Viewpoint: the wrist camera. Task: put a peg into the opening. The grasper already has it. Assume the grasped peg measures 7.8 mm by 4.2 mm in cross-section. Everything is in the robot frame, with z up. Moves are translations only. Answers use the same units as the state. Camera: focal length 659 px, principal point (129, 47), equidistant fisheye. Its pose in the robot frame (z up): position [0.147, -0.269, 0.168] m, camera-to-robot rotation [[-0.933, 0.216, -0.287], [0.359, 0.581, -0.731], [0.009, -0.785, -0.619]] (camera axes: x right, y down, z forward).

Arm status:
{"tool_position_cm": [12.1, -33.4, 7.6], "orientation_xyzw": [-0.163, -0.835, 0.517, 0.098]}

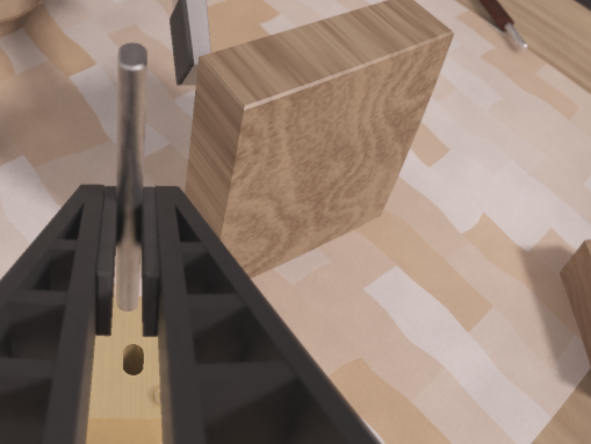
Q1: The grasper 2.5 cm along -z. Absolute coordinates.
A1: [12.1, -33.4, 5.1]
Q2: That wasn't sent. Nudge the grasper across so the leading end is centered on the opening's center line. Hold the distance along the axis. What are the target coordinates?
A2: [11.9, -33.6, 7.6]
